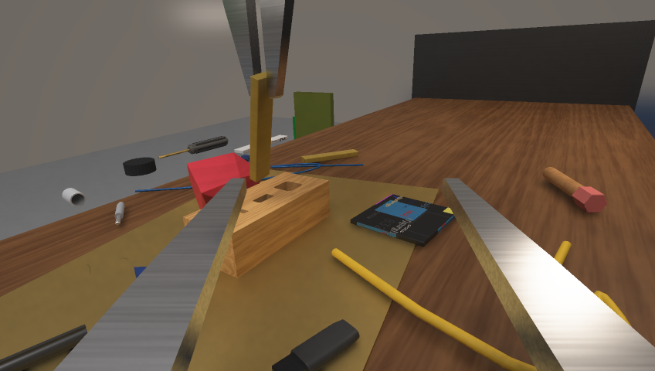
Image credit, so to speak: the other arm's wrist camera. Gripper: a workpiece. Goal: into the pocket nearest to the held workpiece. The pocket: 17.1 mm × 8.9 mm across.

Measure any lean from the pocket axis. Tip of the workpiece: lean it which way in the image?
Right
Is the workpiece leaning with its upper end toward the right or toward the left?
Its upper end is leaning toward the right.
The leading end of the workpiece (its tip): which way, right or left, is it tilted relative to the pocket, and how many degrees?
Left, 6.2°
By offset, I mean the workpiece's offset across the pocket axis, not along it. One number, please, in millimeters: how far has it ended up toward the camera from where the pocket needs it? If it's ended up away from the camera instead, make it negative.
+3.3 mm
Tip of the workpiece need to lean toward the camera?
Yes
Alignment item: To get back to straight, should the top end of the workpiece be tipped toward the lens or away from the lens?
The top end should be tipped 18.3° away from the lens.
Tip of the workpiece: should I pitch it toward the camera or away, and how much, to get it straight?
Toward, 18.3°
